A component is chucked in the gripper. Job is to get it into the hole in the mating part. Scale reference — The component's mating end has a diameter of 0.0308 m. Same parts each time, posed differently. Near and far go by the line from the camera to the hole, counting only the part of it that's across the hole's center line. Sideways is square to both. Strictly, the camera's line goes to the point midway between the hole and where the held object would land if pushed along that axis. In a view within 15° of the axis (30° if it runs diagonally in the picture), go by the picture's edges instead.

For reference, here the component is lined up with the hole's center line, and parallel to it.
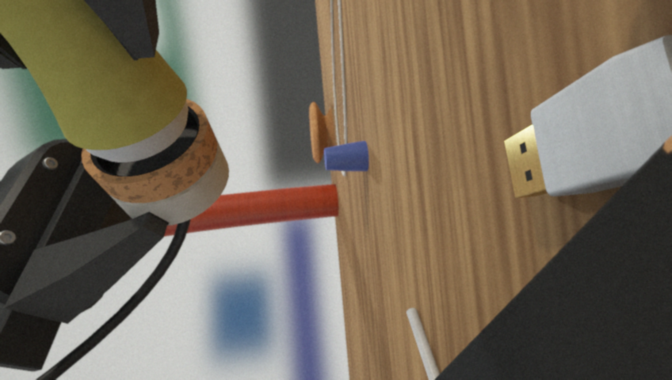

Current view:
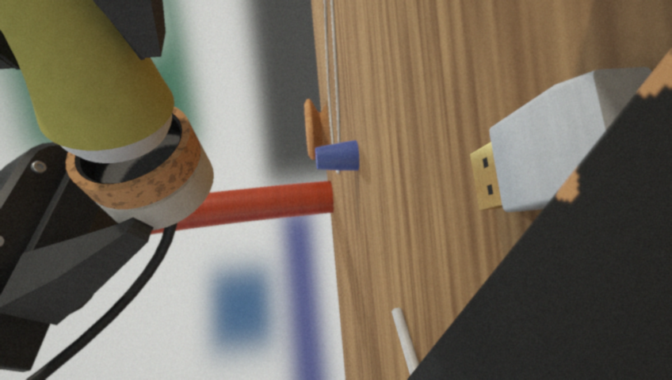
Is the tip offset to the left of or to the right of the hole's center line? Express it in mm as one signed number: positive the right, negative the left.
0.1

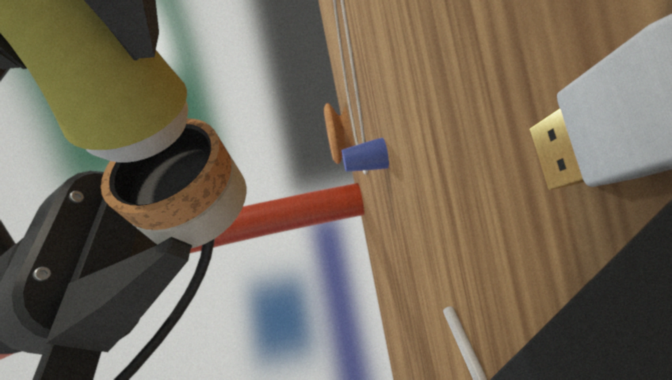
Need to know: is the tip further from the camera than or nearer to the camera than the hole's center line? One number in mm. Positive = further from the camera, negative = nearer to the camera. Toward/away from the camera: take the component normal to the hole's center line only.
6.8

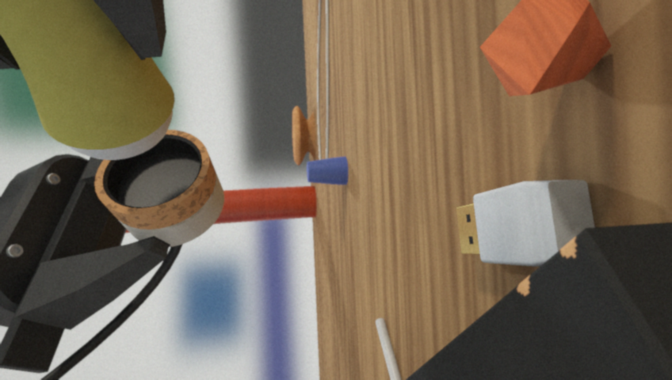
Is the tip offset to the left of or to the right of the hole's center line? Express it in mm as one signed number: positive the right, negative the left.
-1.1
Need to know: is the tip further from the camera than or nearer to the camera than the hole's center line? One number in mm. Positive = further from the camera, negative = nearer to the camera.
1.9

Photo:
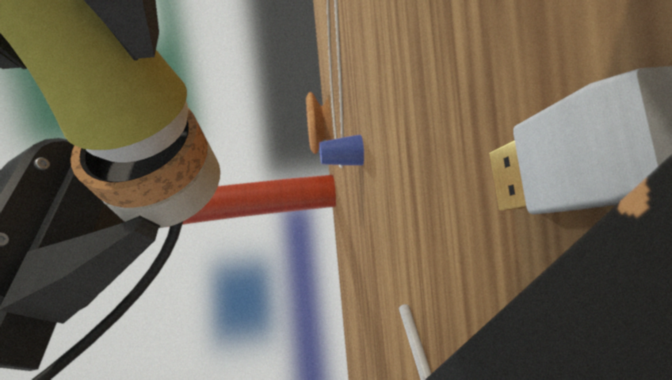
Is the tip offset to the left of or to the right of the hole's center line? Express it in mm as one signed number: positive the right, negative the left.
3.3

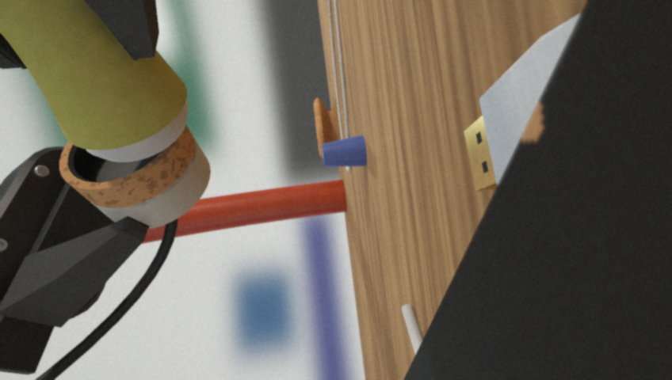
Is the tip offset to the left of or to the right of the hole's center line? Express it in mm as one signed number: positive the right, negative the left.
6.6

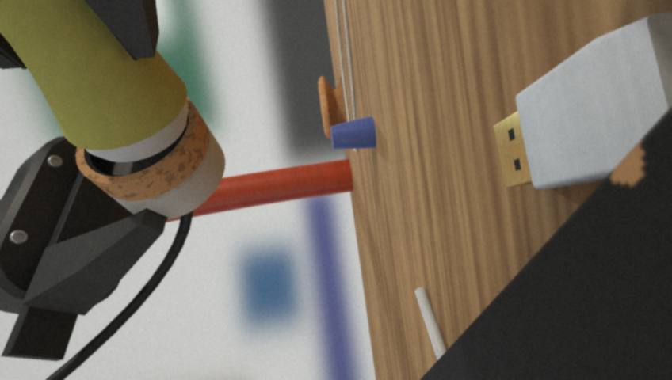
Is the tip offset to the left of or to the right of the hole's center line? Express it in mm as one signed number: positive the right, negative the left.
1.7
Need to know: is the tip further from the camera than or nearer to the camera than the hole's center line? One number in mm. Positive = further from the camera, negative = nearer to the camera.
-1.9

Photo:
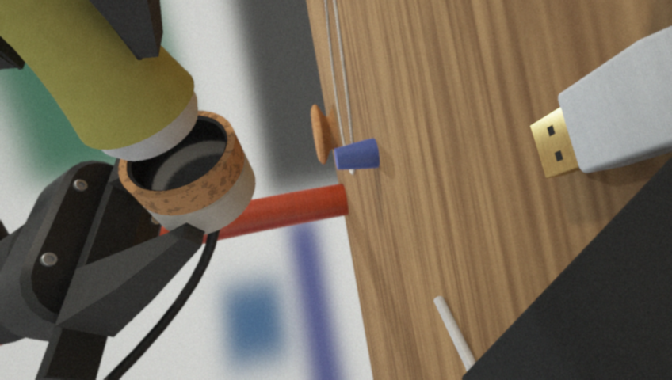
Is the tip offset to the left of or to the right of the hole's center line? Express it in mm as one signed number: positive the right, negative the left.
-1.4
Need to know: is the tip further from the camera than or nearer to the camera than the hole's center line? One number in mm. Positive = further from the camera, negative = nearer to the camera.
2.0
